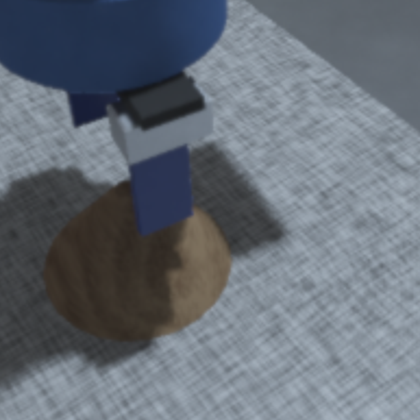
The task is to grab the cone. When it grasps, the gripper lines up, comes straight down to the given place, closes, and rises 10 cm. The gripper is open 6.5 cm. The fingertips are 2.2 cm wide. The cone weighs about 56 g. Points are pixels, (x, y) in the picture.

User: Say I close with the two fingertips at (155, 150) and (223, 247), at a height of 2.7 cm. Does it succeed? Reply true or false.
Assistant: false
